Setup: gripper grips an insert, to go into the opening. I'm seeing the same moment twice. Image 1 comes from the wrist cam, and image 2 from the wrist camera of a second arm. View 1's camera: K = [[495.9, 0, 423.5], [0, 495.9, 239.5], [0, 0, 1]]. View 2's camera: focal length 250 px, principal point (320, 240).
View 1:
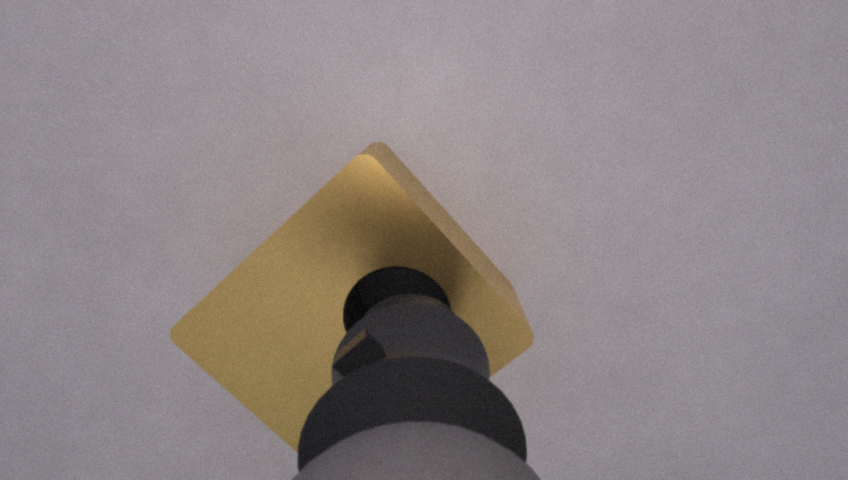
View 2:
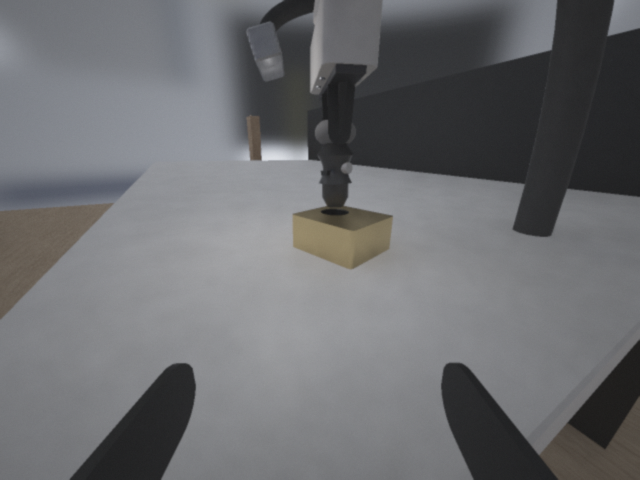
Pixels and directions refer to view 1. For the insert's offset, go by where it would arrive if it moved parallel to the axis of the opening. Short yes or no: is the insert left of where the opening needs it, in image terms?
No

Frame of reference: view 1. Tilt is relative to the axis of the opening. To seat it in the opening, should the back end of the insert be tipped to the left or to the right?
left

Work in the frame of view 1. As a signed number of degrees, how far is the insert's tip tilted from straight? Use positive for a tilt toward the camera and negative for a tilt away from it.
-2°

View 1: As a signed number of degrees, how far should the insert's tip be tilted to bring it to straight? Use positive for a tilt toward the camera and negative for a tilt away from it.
+2°
